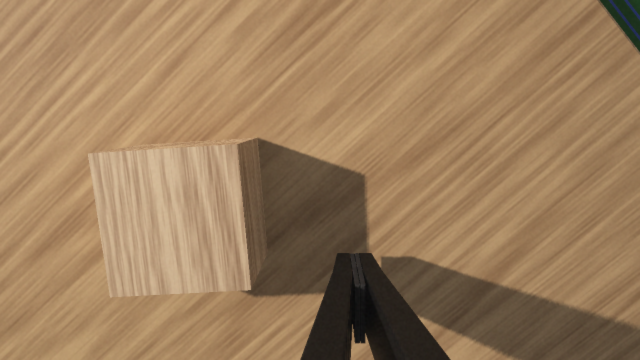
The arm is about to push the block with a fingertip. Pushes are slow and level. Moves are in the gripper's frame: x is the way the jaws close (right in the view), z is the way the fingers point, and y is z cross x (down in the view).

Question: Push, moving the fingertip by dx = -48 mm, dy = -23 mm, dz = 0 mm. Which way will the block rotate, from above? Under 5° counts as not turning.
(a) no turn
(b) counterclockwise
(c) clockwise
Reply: a

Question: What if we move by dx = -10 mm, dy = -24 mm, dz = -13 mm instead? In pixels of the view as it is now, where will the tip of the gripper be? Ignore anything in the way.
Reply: (328, 230)
